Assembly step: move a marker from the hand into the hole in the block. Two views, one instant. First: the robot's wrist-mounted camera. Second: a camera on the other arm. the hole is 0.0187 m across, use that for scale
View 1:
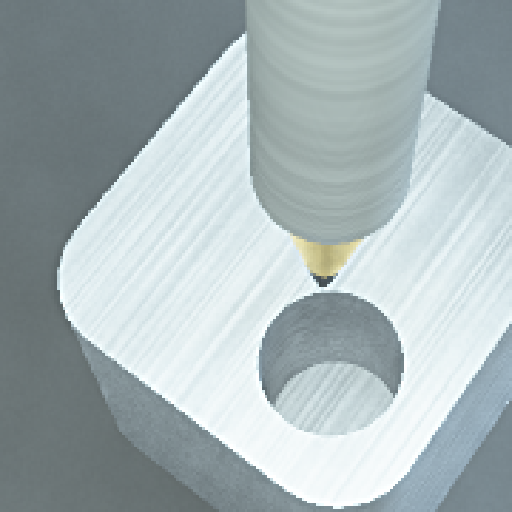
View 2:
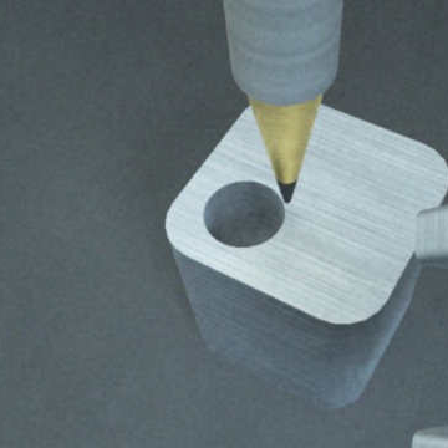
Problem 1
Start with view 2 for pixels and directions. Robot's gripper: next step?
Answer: Swing the marker's top 3° farther from the camera, pivoting on its leading end. Move the marker 10 mm left and 1 mm closer to the camera. Then slide it straight in.
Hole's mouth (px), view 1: (330, 362)
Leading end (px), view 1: (323, 281)
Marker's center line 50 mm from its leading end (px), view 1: (333, 125)
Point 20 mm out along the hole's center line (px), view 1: (327, 312)
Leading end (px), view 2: (287, 200)
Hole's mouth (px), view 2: (244, 213)
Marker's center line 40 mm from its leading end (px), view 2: (284, 56)
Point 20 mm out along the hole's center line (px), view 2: (235, 151)
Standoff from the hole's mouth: 2 mm
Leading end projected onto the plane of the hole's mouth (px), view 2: (287, 204)
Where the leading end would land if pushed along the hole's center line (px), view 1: (323, 285)
